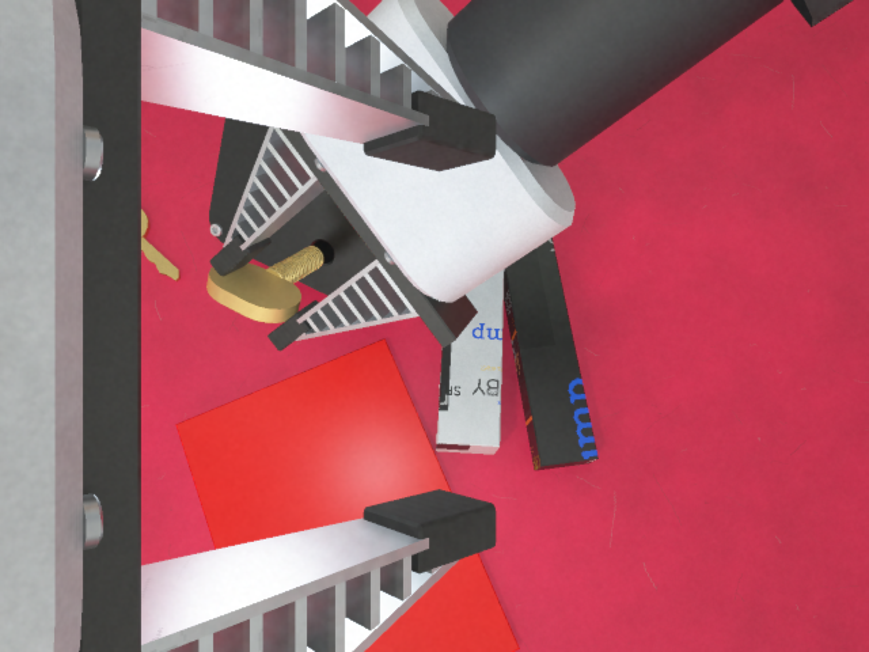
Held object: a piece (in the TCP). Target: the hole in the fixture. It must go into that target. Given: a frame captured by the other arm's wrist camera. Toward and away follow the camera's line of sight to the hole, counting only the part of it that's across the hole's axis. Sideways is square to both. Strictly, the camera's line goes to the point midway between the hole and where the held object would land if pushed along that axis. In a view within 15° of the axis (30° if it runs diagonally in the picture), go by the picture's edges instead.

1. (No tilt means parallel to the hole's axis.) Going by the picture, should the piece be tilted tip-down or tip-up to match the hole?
tip-up
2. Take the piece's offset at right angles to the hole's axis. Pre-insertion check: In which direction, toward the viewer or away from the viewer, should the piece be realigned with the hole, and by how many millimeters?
Away from the viewer, 1.3 mm
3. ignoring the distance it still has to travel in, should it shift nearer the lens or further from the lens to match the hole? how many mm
further from the lens, 1.3 mm
